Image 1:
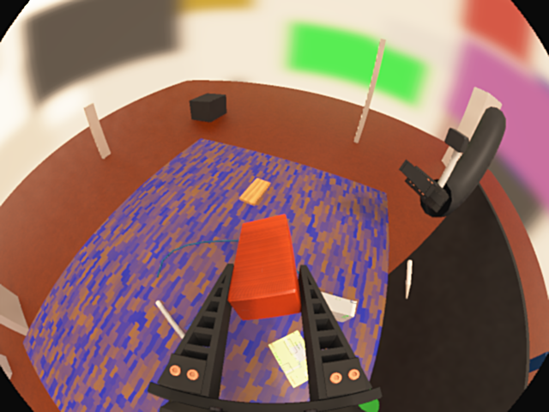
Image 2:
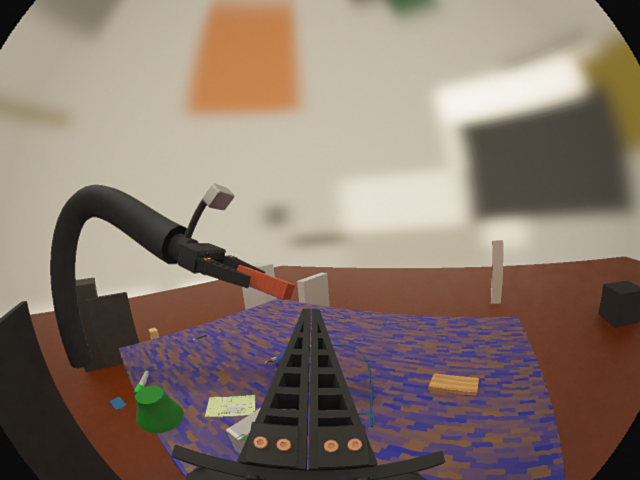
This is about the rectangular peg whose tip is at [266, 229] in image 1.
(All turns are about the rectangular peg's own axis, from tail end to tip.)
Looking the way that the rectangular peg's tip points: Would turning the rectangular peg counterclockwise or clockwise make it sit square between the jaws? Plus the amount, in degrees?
clockwise, 15°

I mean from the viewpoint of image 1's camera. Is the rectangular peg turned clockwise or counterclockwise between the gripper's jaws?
counterclockwise

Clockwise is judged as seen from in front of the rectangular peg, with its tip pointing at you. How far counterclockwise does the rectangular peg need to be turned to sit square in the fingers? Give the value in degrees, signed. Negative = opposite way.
15

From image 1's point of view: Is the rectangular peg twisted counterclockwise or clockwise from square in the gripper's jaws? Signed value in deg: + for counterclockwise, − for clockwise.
15
